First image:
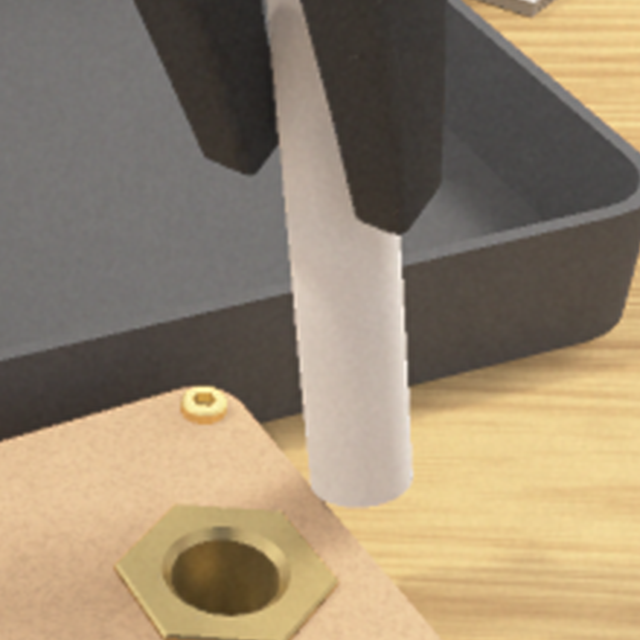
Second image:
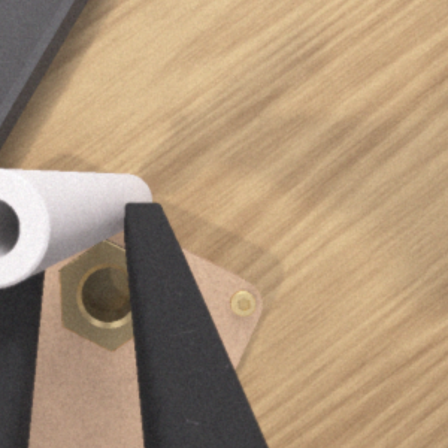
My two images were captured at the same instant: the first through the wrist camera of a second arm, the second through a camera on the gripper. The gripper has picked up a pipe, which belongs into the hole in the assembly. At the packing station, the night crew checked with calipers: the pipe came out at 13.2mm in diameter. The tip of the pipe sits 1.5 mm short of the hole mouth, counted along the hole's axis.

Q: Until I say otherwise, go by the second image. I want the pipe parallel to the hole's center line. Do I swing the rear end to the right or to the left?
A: right
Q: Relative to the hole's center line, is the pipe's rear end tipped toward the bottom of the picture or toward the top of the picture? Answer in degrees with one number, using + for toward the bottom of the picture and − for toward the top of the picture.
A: 0
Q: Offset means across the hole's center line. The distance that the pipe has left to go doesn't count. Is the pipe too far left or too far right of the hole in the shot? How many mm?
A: Right, 4.5 mm
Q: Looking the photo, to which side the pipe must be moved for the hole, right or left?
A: Left
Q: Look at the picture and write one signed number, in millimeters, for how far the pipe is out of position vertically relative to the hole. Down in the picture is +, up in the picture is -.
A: -24.3 mm
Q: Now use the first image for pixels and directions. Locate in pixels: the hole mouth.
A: [225, 570]
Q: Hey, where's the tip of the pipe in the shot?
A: [361, 478]
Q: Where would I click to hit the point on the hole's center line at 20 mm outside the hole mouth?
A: [237, 451]
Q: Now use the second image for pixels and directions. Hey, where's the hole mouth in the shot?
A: [108, 295]
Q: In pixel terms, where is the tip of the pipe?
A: [126, 200]
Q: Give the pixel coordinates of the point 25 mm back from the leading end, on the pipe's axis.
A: [109, 203]
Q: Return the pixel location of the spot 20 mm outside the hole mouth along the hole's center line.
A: [111, 311]
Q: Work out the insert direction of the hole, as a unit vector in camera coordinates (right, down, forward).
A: [0.00, 0.08, 1.00]
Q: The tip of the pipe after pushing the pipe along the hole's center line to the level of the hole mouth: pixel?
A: [125, 199]
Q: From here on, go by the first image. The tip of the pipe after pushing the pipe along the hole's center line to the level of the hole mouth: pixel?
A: [359, 486]
